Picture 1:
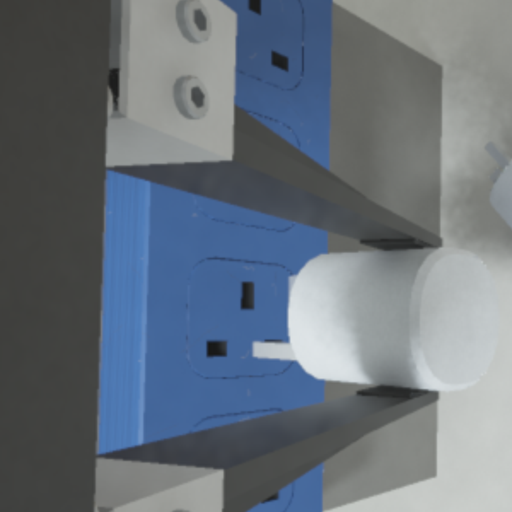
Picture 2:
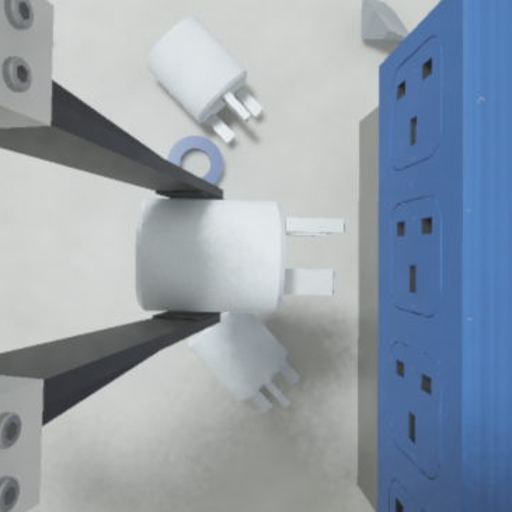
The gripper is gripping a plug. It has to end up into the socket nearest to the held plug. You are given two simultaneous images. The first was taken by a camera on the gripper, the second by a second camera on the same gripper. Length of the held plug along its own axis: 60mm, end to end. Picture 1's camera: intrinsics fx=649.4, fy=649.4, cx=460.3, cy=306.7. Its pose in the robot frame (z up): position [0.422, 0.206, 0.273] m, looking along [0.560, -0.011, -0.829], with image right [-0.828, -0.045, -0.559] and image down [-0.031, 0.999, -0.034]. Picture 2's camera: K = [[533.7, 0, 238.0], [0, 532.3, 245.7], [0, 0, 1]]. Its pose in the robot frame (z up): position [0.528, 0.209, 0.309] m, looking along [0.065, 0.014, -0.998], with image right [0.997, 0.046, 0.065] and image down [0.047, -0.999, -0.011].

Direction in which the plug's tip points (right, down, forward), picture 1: [-0.83, -0.01, 0.56]
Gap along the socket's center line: 28 mm
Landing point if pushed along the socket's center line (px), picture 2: [419, 258]

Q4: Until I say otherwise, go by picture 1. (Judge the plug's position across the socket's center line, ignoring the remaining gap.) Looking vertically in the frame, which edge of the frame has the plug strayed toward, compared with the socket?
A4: The top edge
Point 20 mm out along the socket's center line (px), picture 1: [289, 318]
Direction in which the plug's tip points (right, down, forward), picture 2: [1.00, 0.02, 0.06]

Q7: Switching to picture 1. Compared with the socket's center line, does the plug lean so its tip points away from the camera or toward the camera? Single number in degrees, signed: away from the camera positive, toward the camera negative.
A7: 0
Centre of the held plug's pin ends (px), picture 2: [333, 258]
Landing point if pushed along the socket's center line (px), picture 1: [232, 315]
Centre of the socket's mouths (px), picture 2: [412, 256]
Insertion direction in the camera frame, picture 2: [1.00, 0.01, 0.07]
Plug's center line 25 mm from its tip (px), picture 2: [254, 256]

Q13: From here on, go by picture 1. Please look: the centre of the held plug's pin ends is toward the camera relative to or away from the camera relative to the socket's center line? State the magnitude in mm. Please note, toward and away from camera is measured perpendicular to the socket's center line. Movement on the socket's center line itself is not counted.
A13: Toward, 6 mm

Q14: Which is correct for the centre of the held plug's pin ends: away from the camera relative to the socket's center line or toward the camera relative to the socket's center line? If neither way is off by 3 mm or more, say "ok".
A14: Toward
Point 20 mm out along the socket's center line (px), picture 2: [353, 255]
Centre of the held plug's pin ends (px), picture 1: [292, 315]
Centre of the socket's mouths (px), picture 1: [247, 318]

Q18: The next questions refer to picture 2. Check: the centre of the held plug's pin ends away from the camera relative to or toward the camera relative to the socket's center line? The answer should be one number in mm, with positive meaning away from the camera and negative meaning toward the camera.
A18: -6

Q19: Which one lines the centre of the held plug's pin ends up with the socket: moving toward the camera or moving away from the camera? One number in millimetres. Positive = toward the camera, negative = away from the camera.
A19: -6

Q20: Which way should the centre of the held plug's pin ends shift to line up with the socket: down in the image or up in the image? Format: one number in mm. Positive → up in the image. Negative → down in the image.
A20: 1

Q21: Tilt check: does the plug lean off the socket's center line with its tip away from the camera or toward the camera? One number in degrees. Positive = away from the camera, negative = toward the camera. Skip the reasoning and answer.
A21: 0
